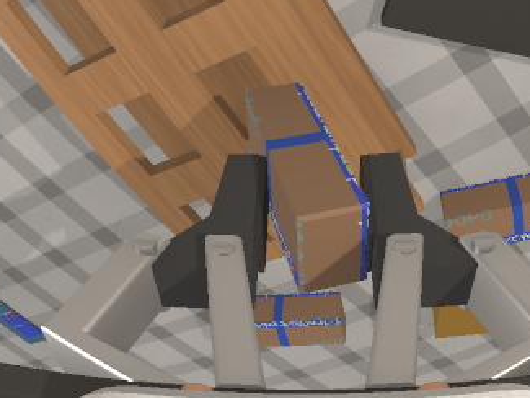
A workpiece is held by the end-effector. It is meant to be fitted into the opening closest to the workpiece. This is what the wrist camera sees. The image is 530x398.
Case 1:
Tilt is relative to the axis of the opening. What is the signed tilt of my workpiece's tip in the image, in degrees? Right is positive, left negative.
-16.0°
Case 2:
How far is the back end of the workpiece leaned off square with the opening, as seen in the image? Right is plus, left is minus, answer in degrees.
16.0°
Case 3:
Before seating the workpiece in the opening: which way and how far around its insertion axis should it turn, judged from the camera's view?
counterclockwise 28.2°
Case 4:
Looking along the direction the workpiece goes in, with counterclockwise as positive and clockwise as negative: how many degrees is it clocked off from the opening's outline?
-28.2°
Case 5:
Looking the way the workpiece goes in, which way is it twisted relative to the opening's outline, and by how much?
Clockwise, 28.2°
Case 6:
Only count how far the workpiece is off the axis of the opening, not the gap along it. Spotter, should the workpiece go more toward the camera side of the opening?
Yes
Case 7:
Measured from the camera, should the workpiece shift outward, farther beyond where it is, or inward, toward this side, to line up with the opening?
Inward
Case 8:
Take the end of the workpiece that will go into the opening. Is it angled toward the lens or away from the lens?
Away from the lens
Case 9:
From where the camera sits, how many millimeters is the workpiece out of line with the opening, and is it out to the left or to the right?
6.9 mm, to the right
